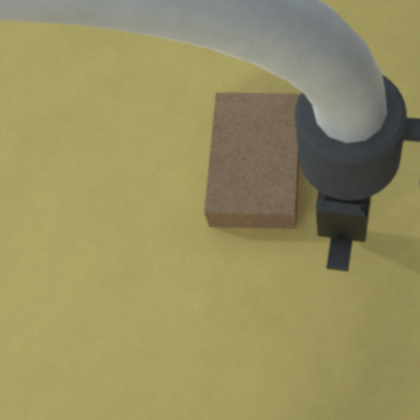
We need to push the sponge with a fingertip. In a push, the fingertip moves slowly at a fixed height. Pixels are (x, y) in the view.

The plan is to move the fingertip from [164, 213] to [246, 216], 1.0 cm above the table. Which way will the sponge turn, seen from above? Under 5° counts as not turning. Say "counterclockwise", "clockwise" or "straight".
counterclockwise
